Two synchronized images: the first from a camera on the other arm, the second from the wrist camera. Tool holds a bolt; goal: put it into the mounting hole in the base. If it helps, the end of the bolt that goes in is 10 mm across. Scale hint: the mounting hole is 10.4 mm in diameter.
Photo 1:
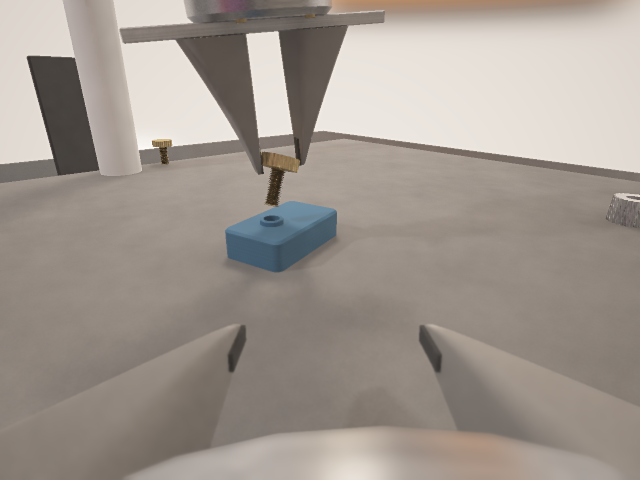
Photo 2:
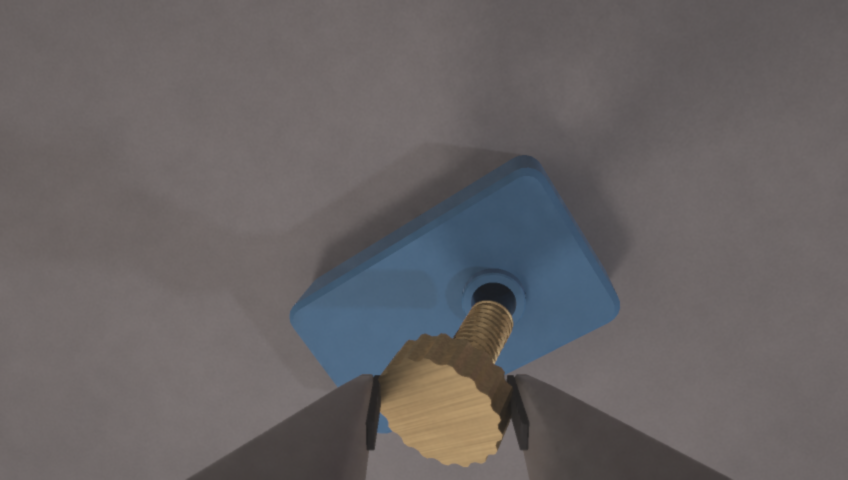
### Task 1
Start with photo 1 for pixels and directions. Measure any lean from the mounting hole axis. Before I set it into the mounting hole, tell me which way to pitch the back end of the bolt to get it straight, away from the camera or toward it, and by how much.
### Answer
Toward the camera by 16°
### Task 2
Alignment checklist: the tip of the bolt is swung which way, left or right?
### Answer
left
